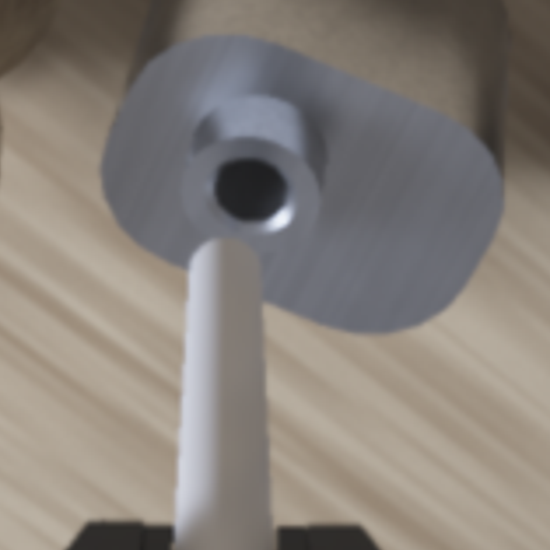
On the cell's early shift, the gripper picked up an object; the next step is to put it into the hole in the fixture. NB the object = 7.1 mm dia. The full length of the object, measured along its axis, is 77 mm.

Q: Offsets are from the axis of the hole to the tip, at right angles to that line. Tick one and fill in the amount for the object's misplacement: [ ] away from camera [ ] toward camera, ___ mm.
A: Away from camera, 2 mm

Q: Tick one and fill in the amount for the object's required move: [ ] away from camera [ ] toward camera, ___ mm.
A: Toward camera, 2 mm

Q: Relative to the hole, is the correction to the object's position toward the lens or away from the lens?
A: Toward the lens

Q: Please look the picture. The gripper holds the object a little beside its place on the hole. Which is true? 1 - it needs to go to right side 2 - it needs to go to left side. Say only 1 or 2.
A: 1

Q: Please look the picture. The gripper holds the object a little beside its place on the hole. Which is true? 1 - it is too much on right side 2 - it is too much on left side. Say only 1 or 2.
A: 2

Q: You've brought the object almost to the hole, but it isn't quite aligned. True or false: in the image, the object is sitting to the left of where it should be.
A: True

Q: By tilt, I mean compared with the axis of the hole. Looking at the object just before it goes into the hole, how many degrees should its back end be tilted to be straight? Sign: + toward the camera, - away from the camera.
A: -19°

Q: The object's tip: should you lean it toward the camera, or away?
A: toward

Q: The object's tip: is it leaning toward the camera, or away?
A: away

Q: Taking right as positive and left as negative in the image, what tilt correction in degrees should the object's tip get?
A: 4°

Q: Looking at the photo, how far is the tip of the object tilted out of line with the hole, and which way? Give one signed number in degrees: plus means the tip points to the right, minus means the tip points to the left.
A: -4°
